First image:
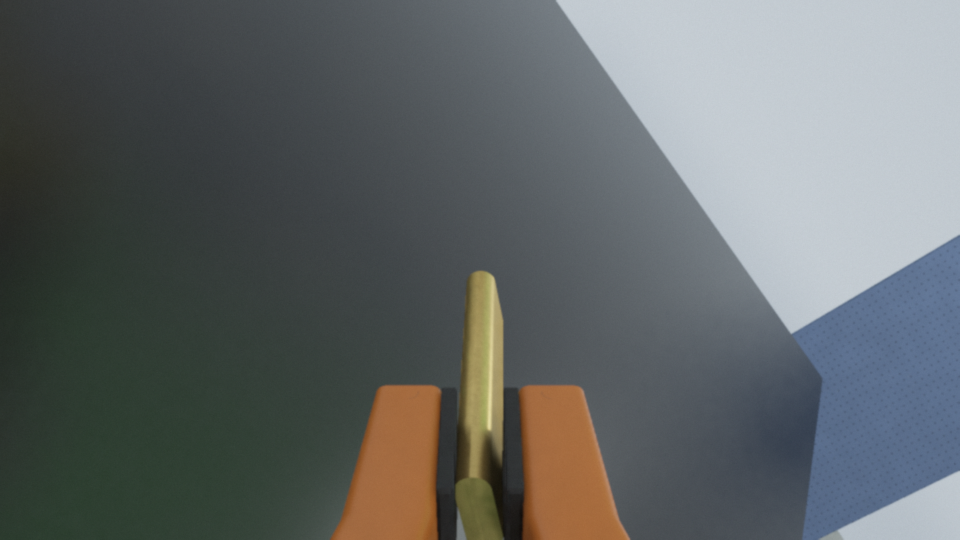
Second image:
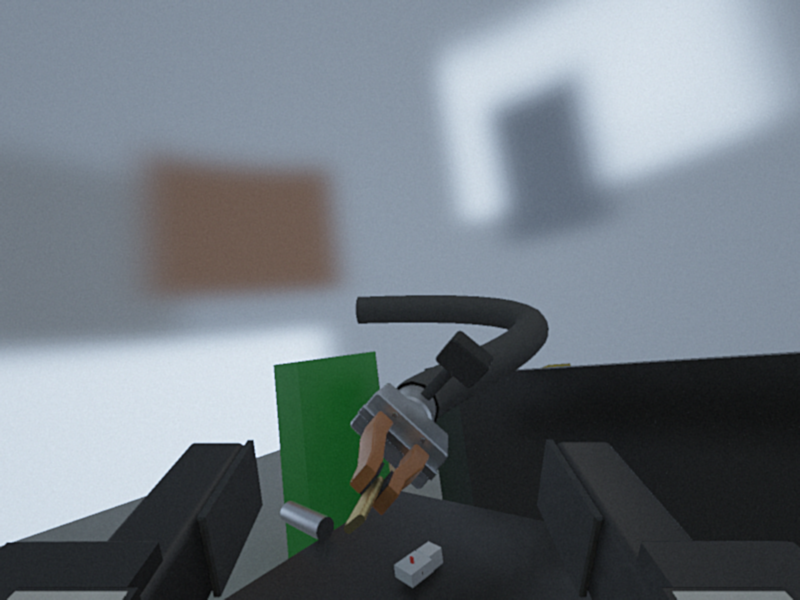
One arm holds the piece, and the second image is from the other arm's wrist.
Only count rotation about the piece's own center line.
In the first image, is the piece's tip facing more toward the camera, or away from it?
away
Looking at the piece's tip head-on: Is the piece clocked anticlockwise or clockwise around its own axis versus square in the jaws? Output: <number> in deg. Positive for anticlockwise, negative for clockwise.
-10
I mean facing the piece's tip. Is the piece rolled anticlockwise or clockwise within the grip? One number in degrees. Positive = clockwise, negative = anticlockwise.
10
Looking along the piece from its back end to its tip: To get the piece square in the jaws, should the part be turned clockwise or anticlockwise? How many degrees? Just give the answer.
clockwise, 10°
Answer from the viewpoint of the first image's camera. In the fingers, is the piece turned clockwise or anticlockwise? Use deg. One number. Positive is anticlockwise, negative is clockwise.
10
